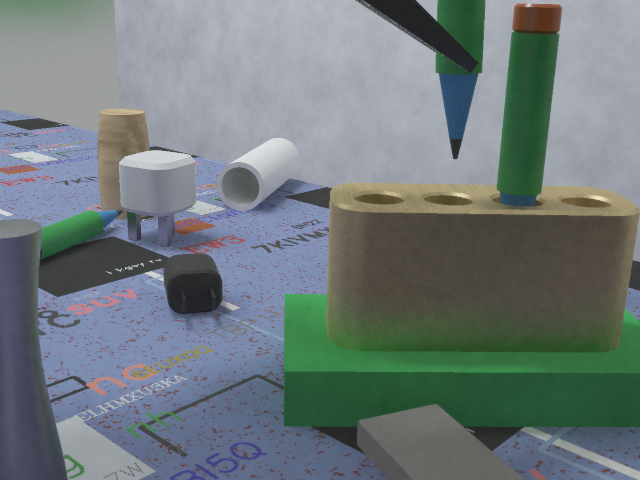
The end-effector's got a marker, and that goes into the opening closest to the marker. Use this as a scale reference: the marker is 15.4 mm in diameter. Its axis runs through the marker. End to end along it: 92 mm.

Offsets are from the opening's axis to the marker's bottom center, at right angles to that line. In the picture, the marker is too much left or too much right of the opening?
Too much right
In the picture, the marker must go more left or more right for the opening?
More left
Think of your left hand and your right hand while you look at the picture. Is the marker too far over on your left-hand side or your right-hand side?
It's too far over on the right-hand side.
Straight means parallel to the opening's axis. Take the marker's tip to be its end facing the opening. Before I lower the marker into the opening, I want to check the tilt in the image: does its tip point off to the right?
Yes
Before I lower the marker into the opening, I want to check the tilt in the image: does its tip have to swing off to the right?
No
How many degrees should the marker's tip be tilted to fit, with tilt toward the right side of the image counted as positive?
-2°
